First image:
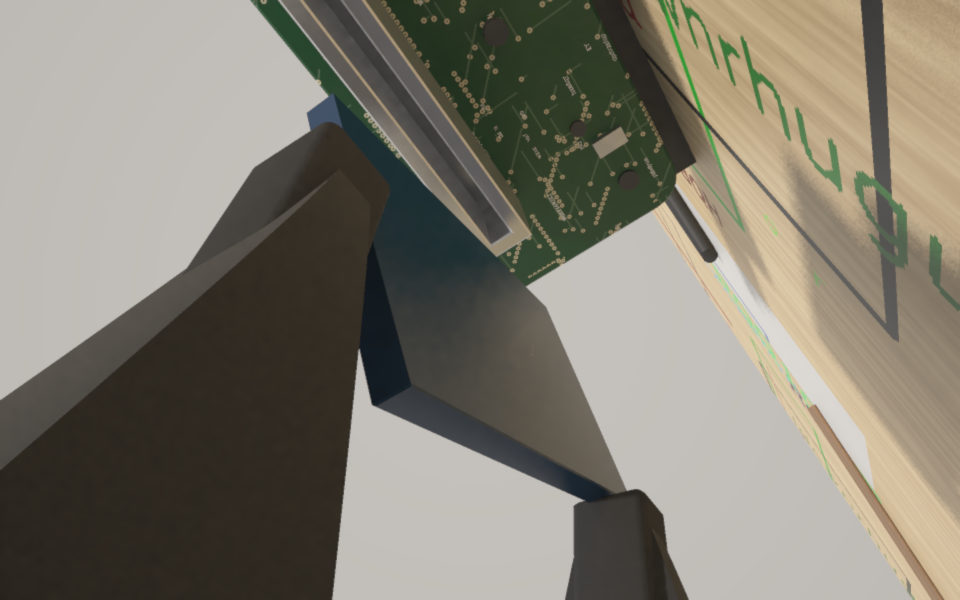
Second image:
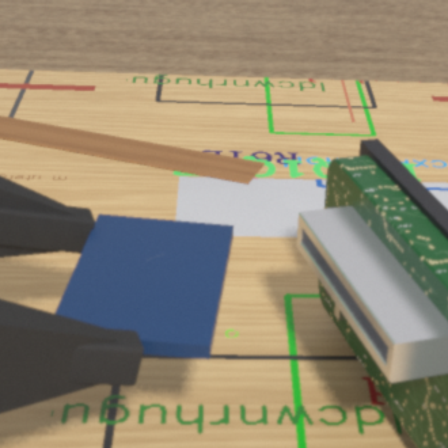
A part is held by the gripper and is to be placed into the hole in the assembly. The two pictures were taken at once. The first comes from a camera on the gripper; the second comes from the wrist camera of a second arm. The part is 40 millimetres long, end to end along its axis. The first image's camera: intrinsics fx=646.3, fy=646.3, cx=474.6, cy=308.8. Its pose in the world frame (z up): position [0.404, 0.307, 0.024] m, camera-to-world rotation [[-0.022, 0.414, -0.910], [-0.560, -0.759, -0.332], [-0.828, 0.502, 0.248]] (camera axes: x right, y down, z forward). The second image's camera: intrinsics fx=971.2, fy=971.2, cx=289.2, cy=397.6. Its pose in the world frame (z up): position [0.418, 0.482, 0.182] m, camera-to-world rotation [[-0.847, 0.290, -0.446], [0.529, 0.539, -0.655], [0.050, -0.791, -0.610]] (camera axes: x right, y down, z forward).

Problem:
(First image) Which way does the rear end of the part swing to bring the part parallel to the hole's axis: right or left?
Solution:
left

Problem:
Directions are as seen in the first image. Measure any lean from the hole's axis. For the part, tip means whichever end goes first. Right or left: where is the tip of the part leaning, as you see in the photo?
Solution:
left

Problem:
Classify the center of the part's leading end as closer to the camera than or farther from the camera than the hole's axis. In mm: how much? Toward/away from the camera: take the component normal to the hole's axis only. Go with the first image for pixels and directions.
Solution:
farther, 8.6 mm

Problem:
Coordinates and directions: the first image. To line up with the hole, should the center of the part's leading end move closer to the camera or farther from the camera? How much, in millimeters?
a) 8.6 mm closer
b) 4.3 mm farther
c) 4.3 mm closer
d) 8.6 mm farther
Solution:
a

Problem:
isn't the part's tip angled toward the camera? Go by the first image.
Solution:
yes

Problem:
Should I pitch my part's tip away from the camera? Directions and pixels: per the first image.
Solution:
Yes.

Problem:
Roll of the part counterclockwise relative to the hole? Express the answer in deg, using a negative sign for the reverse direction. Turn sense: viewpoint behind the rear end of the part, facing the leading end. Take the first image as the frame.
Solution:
0

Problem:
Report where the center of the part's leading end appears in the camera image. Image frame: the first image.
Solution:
[455, 232]

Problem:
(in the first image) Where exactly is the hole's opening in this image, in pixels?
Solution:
[409, 116]

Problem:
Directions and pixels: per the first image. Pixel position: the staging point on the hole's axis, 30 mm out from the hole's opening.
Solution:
[414, 185]

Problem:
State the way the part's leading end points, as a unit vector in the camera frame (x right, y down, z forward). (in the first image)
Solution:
[-0.28, -0.78, 0.56]

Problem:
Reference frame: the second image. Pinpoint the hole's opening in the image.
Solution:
[339, 290]

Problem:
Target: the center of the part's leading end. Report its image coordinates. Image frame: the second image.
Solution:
[223, 286]

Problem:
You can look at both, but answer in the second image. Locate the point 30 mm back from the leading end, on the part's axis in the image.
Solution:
[111, 276]

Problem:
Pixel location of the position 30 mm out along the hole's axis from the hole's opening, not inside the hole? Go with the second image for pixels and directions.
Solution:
[233, 304]

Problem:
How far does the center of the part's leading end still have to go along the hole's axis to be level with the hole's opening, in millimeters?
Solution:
29.8 mm

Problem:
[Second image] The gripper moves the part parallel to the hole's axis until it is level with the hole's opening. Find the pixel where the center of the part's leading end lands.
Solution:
[326, 272]

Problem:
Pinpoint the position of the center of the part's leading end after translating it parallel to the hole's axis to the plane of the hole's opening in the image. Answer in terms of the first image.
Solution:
[442, 157]
